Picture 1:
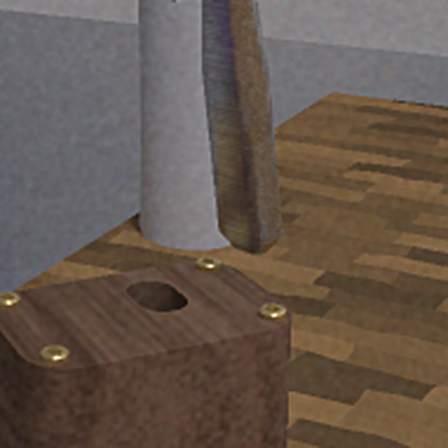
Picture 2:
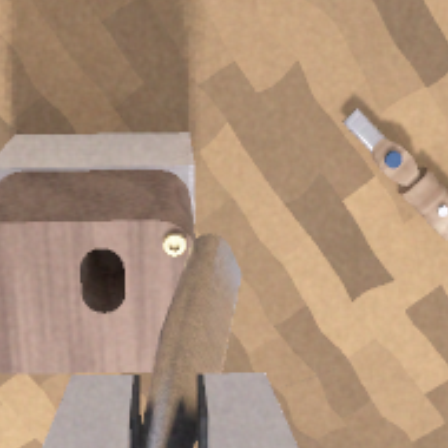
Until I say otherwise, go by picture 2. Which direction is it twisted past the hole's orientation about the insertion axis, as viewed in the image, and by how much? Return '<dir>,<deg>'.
counterclockwise,24
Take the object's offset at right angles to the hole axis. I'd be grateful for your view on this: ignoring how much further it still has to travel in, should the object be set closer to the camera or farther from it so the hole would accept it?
farther
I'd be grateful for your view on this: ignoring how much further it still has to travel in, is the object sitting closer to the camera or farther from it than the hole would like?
closer
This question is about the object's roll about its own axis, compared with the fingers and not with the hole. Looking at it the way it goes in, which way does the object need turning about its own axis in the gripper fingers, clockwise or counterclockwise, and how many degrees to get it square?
25° clockwise
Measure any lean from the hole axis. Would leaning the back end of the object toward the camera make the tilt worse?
No
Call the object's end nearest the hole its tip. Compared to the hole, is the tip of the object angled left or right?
Right.
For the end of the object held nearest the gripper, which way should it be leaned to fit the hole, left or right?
right
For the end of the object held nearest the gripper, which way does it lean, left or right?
left
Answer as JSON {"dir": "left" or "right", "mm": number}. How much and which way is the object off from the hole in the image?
{"dir": "right", "mm": 26.3}
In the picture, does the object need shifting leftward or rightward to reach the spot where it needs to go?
It needs shifting leftward.
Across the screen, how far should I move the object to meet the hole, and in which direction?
26.3 mm to the left
